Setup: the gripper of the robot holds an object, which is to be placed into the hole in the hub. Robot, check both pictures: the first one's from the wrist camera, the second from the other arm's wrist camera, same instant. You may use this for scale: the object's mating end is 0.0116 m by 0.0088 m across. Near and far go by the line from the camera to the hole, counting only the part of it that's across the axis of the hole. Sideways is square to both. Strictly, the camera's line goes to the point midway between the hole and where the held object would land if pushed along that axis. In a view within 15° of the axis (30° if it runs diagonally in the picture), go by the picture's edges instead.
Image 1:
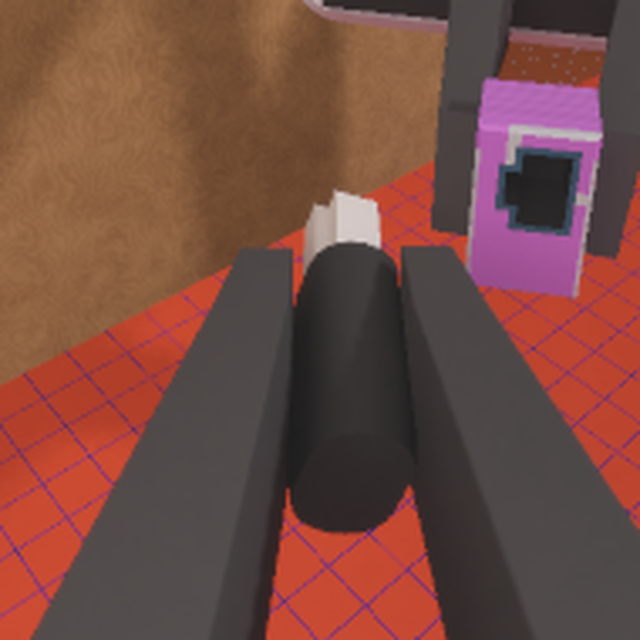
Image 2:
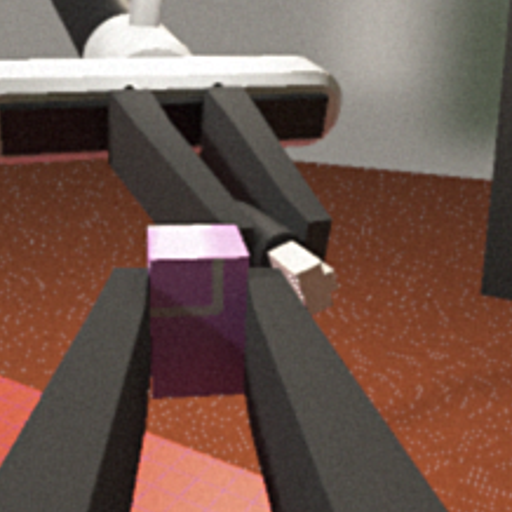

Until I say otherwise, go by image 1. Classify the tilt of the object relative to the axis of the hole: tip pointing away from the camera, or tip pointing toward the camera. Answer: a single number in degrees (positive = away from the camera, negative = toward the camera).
-2
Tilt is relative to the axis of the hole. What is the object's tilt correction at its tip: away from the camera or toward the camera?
The tip needs 2° away from the camera.
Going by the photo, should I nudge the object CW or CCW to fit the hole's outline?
Nudge it 19° CCW.
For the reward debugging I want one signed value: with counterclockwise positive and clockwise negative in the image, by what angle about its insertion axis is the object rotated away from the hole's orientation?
-19°
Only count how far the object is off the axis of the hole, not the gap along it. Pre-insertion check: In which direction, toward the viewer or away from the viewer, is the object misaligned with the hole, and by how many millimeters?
Away from the viewer, 10.4 mm
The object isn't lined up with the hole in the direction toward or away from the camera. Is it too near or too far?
Too far
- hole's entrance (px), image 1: (543, 191)
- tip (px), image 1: (343, 225)
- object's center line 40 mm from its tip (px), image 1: (350, 428)
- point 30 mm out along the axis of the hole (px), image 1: (542, 317)
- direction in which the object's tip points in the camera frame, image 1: [-0.04, -0.51, 0.86]
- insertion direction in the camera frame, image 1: [0.17, -0.45, 0.88]
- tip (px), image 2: (315, 290)
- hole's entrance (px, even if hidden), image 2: (183, 269)
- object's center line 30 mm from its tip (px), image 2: (261, 248)
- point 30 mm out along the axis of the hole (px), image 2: (174, 221)
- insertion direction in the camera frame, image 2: [0.10, 0.30, -0.95]
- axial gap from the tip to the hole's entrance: 3.7 mm
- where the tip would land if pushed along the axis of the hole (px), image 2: (319, 297)
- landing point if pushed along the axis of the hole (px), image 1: (348, 212)
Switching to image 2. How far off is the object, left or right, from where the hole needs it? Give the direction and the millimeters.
24.6 mm right
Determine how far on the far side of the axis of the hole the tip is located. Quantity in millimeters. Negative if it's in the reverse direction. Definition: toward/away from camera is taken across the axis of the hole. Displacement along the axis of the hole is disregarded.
+18.0
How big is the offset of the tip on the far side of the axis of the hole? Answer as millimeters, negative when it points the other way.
+18.0
